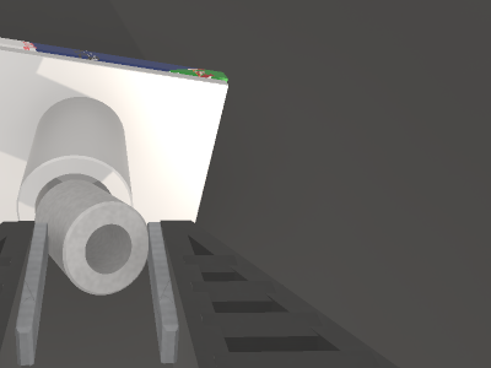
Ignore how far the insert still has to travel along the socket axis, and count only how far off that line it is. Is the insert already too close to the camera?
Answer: Yes

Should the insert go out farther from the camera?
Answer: Yes

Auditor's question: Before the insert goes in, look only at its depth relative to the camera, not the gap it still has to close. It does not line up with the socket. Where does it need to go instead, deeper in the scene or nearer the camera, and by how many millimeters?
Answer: Deeper in the scene, 3.5 mm

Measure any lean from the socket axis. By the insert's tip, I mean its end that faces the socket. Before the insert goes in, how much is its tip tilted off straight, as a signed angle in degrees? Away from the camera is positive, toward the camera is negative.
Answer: +17°

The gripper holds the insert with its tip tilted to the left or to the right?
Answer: The tip is tilted to the left.

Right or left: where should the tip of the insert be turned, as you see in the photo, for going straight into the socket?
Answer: right

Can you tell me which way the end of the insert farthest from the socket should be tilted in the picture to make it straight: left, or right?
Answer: Left
